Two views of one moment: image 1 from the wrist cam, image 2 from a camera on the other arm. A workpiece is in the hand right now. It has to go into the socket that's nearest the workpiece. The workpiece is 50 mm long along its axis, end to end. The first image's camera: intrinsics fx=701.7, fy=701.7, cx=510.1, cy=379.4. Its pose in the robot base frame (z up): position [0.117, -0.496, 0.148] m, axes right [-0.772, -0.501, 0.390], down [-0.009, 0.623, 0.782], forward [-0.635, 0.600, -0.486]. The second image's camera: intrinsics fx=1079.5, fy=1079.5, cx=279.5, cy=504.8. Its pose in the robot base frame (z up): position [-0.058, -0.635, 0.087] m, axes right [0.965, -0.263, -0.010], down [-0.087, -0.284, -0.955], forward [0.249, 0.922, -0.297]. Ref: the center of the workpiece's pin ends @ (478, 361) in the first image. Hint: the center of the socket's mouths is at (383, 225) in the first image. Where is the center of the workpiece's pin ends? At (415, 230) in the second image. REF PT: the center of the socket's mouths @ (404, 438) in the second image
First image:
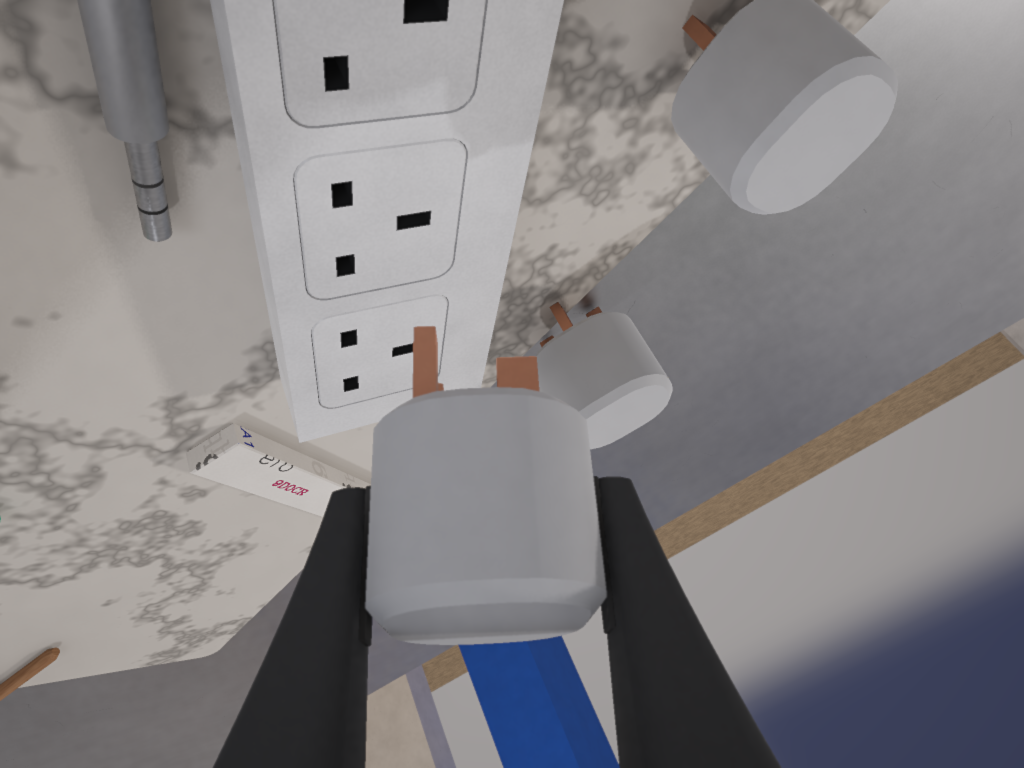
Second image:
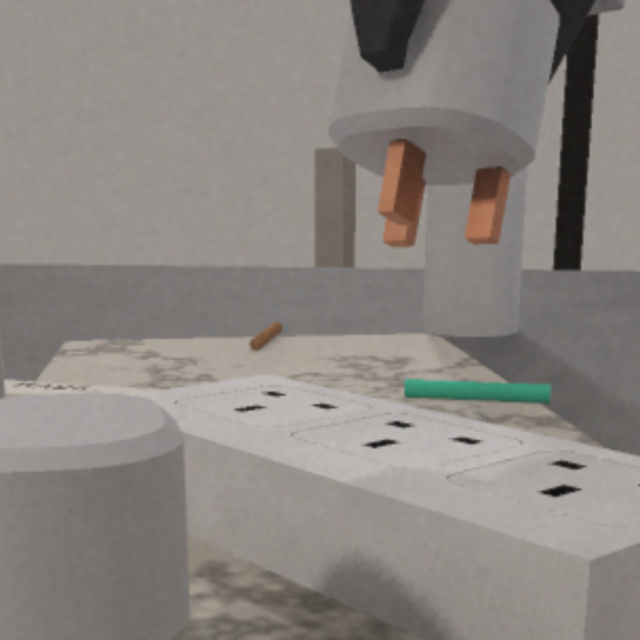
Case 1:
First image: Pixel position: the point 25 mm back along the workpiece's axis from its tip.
(482, 480)
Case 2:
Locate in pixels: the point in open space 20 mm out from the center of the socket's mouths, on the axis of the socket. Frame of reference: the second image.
(406, 354)
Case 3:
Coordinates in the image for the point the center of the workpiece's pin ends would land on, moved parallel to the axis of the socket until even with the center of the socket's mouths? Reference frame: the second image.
(409, 446)
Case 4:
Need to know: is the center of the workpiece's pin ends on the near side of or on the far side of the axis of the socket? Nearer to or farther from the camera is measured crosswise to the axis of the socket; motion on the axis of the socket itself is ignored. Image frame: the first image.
near side
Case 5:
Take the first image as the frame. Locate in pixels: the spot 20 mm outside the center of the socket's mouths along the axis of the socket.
(410, 286)
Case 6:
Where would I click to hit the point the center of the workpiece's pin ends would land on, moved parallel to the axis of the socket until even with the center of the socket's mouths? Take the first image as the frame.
(402, 202)
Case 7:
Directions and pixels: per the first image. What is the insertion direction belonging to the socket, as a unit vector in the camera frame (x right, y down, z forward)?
[-0.39, -0.78, 0.49]
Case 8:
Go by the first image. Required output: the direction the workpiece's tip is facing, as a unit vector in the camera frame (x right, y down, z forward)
[-0.05, -0.88, 0.48]
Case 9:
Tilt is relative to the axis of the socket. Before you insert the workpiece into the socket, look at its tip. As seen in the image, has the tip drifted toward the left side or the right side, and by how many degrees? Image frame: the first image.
The right side, 20 degrees
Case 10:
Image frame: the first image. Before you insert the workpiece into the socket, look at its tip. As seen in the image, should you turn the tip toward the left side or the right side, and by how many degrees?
The left side, 20 degrees
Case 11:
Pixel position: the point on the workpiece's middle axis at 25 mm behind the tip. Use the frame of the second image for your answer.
(435, 117)
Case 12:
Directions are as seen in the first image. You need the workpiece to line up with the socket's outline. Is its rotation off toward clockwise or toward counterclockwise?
It's off toward counterclockwise.
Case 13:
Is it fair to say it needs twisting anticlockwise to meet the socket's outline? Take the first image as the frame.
No
